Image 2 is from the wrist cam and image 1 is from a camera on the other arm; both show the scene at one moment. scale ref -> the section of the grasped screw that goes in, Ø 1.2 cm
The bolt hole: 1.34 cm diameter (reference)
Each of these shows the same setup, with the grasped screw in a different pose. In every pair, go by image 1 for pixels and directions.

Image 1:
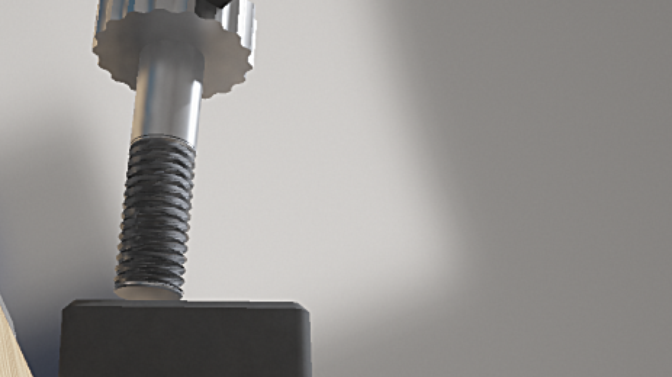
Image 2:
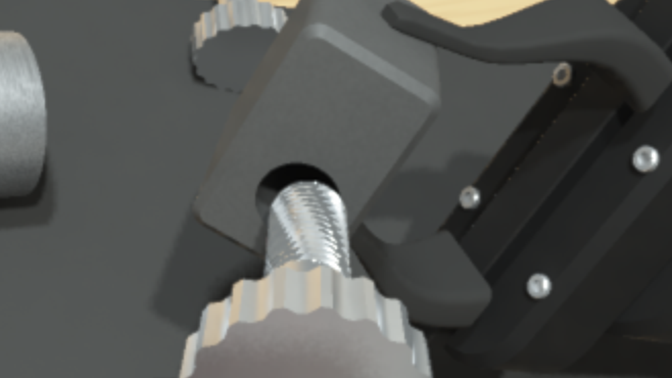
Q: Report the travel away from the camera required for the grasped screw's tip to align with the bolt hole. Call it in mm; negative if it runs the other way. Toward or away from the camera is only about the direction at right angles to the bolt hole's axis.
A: +1.9
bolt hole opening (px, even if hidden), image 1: (146, 316)

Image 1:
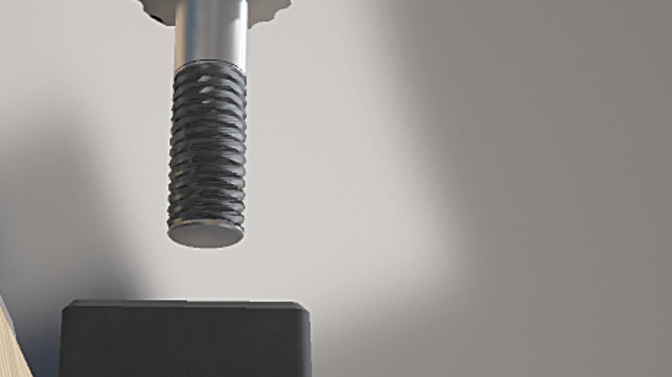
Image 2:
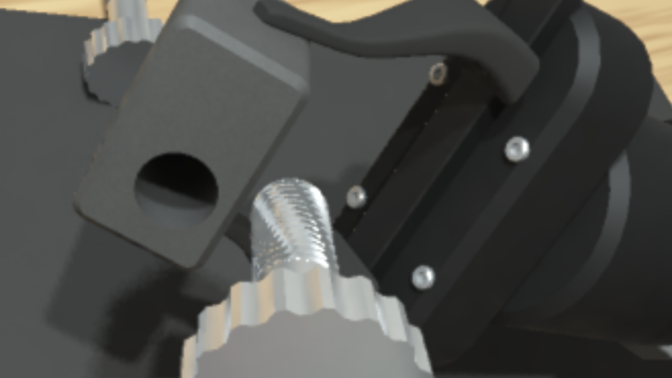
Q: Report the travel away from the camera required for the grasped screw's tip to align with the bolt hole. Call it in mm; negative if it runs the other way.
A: +15.6
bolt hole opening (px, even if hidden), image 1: (146, 316)

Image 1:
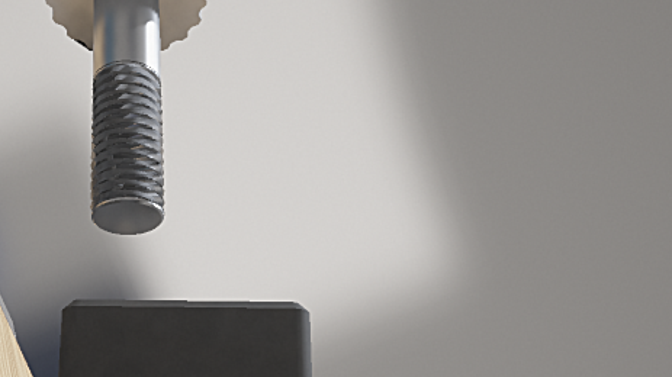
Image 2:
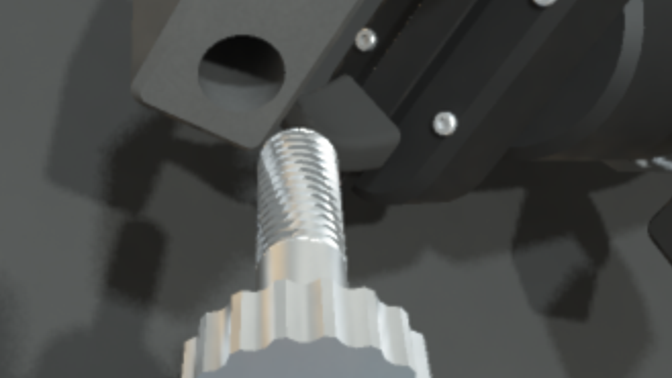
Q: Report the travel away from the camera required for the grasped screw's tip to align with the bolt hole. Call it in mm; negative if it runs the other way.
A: +9.8
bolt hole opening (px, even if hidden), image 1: (146, 316)

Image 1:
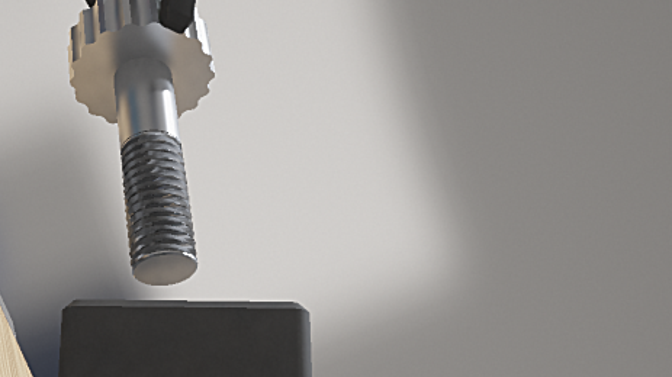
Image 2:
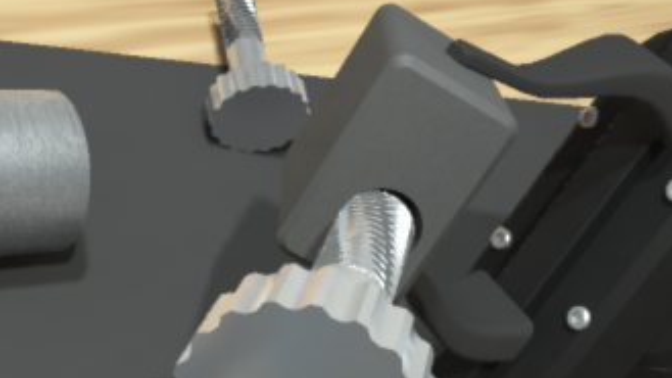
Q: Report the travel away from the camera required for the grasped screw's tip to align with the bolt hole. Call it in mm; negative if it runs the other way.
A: -3.1
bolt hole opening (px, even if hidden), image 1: (146, 316)

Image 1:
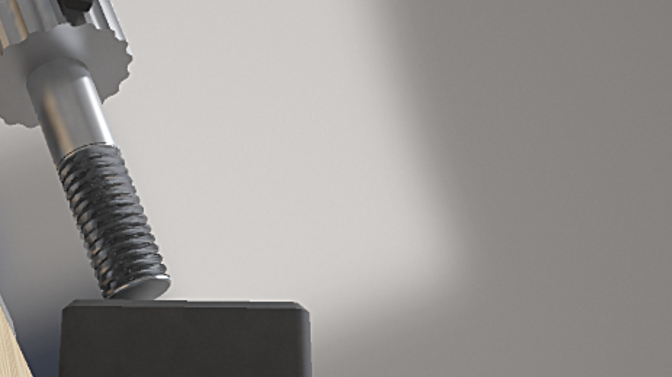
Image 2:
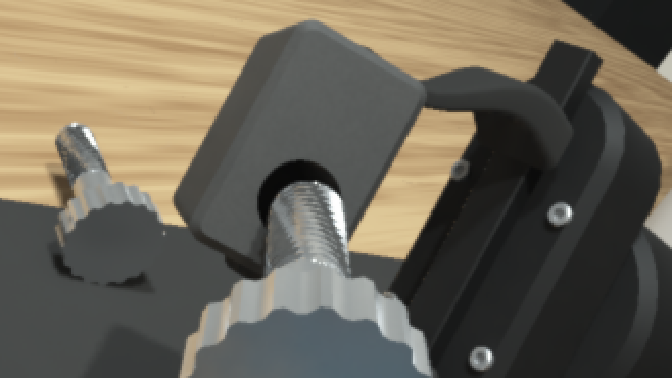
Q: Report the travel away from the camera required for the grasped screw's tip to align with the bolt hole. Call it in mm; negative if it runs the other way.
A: +1.3
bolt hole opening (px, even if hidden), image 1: (146, 316)
